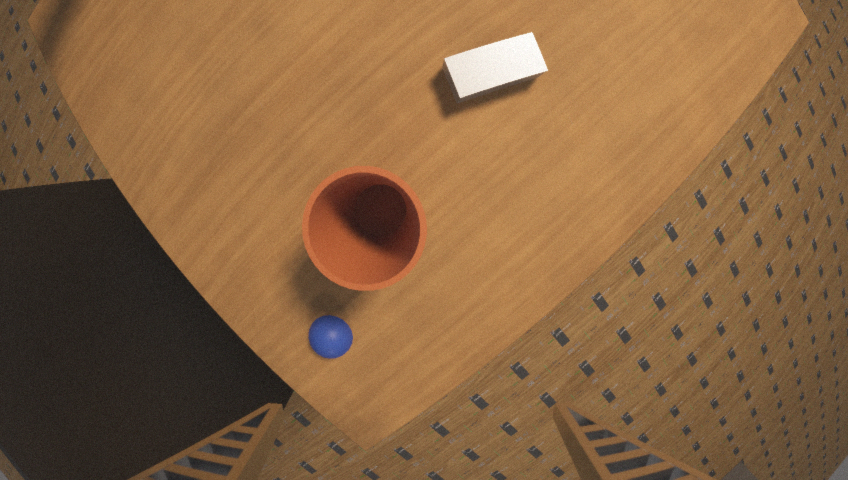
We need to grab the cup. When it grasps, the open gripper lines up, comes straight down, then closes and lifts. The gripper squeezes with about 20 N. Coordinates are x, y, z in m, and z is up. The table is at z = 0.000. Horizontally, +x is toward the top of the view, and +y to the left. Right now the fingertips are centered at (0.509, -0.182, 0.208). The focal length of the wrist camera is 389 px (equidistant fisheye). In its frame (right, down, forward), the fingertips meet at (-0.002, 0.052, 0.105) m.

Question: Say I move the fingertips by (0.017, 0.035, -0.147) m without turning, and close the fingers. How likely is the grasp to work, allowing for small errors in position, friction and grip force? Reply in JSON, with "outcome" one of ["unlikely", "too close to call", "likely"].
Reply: {"outcome": "too close to call"}

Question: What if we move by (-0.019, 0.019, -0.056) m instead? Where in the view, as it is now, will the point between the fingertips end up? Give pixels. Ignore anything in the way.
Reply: (376, 377)

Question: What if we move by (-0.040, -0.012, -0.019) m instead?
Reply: (449, 467)

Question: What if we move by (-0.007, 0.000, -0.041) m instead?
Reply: (417, 369)

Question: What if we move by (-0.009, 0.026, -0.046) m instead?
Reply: (354, 367)

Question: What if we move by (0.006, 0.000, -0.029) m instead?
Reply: (418, 354)

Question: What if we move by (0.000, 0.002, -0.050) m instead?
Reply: (413, 345)

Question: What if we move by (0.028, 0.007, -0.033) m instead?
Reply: (396, 293)

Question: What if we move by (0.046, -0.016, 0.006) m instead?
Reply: (484, 273)
